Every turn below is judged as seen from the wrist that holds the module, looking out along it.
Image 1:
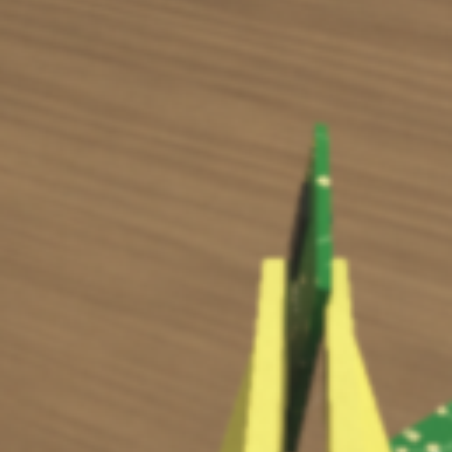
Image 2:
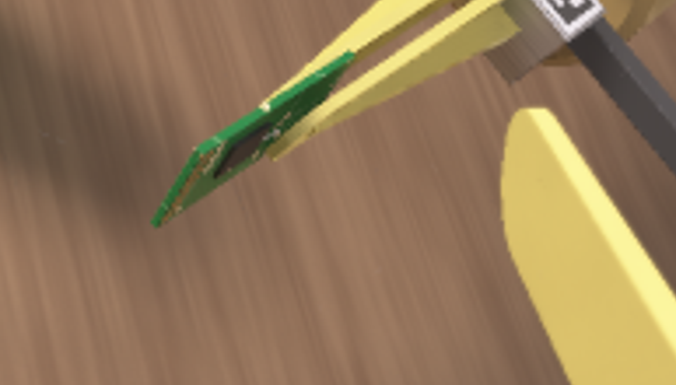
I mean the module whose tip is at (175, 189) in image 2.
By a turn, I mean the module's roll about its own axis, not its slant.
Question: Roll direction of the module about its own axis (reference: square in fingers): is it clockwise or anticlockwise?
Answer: Clockwise
